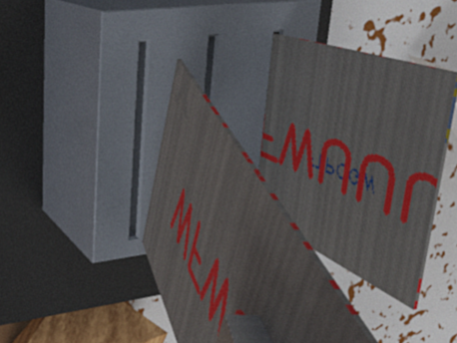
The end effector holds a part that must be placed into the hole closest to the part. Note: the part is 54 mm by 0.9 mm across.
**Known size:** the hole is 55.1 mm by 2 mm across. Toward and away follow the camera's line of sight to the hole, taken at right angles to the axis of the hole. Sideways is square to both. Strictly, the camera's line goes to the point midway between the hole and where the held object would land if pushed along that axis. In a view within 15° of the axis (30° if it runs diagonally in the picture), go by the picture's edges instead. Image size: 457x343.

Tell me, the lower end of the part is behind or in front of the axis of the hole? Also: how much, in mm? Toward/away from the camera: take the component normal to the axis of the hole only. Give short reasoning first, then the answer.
Tip at (159,156), hole at (138,143)
Gap along the axis ≈ 10.3 mm
Pushed straight in, it lands at (139,144)
Its miss has a component of 0.6 px away from the viewer
Scale that way ≈ 3.13 px/mm
Offset = 0.6 / 3.13 = 0.2 mm
Answer: behind, 0.2 mm
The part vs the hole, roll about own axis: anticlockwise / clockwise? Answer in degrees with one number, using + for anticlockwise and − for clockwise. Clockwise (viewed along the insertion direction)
-1
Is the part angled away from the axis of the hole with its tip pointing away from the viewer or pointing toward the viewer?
away
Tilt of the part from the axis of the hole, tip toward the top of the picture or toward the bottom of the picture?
up
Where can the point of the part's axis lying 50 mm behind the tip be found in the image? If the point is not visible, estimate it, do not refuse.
(226,299)
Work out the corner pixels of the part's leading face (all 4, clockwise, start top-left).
(176,63), (179,63), (146,237), (142,237)
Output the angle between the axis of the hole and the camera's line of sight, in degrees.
35°
